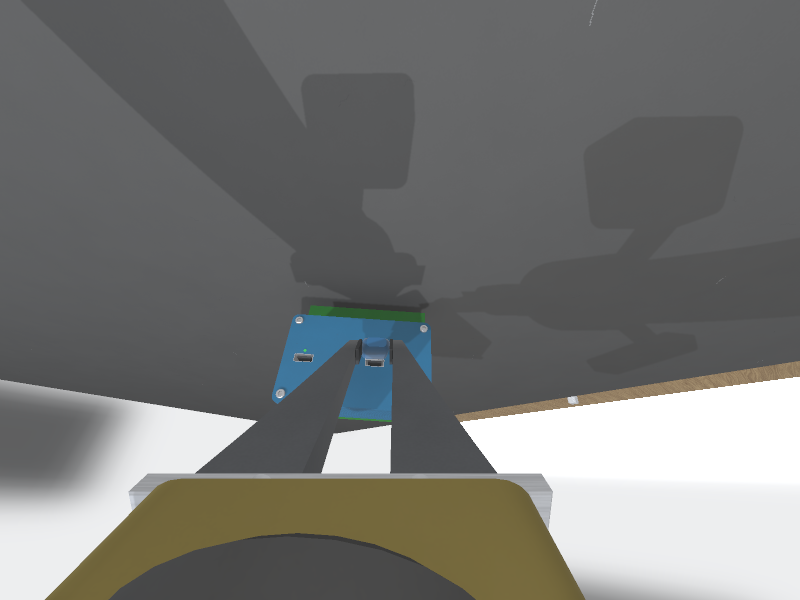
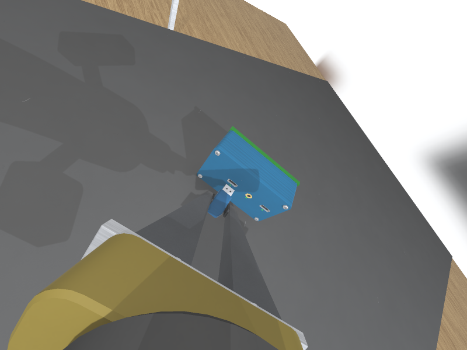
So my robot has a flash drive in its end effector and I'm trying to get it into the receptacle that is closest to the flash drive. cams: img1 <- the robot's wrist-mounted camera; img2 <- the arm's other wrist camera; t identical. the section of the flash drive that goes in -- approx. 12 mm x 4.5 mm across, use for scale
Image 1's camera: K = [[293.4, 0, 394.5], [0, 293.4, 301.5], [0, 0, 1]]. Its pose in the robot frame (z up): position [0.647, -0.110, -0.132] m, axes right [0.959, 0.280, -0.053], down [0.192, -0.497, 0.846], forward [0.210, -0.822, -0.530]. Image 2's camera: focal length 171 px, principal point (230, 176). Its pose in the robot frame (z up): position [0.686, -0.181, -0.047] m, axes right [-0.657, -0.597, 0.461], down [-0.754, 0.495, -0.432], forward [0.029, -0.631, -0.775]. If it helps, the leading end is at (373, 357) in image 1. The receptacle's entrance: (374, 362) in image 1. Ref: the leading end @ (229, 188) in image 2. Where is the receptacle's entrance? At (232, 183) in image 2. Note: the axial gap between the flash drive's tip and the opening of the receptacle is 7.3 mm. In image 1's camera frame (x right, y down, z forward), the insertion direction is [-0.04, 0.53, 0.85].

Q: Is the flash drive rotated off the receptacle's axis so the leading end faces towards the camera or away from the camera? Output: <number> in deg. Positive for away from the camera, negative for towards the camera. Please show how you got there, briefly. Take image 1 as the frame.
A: If it were straight, the flash drive would be seen about 21° from end-on
It's seen about 11° from end-on
Its tail end leans 21 - 11 = 10° towards the camera, so its leading end points away from the camera
=> 10
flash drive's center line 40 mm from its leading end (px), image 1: (376, 343)
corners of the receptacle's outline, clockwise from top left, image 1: (366, 358), (383, 359), (383, 366), (365, 365)
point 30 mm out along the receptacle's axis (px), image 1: (373, 345)
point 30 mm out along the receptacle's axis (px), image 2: (220, 202)
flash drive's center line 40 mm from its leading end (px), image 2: (213, 212)
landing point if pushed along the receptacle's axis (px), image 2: (232, 183)
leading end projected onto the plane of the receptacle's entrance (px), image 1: (374, 360)
